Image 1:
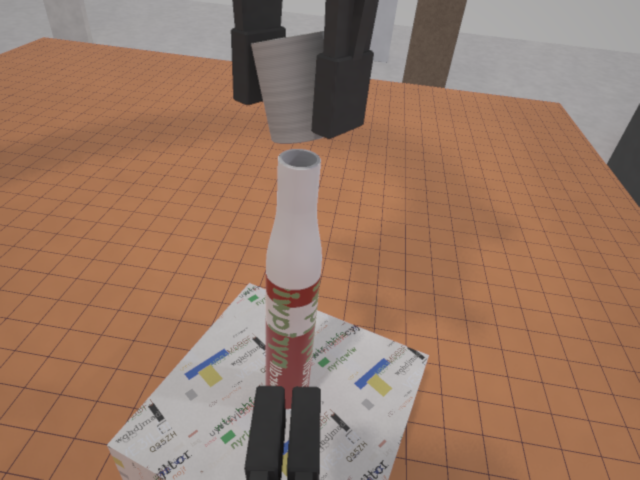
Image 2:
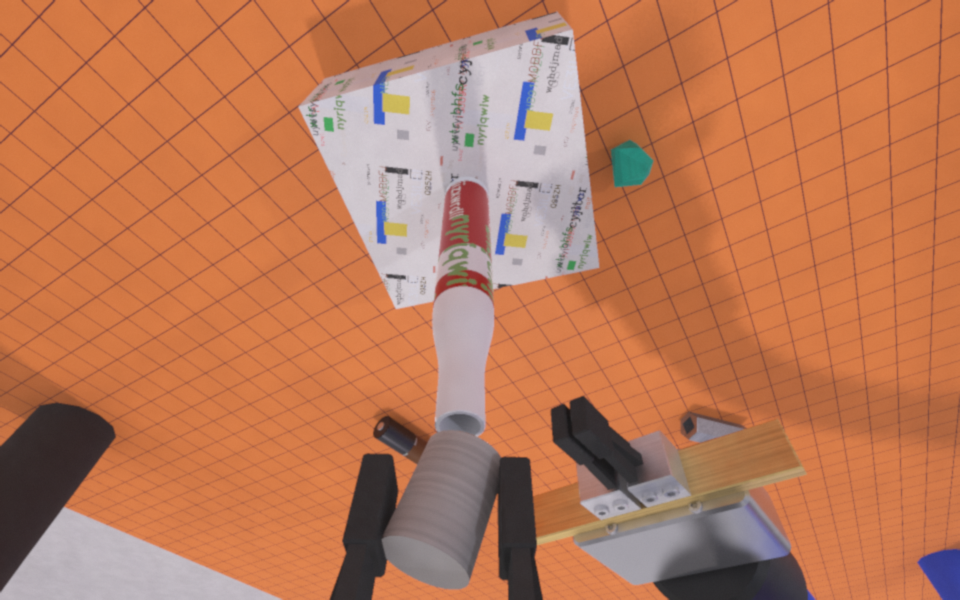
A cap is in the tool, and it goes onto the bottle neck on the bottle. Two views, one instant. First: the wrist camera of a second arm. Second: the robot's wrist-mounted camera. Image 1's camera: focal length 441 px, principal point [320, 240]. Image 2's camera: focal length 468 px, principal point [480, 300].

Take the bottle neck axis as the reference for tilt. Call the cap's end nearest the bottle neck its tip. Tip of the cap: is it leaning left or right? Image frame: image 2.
Right.
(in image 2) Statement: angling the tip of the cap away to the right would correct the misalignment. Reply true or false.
false
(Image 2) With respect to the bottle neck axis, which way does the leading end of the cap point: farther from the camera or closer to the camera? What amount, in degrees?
1 deg farther
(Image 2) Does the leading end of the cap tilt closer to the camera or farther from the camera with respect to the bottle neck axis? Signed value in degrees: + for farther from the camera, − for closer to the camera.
1
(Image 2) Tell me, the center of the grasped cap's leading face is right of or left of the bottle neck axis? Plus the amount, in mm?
1.5 mm right
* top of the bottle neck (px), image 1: [299, 158]
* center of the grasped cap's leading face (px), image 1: [305, 134]
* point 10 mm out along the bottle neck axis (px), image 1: [301, 123]
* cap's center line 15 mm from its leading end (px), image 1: [294, 74]
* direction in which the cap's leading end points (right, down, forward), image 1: [0.16, 0.89, 0.43]
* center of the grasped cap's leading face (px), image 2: [466, 456]
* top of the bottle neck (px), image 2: [460, 426]
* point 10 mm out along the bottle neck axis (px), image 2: [458, 466]
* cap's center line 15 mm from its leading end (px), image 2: [440, 520]
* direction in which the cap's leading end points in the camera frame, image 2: [0.31, -0.59, 0.75]
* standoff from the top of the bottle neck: 7.6 mm
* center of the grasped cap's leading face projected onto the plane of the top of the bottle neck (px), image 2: [466, 426]
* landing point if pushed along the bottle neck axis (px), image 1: [303, 160]
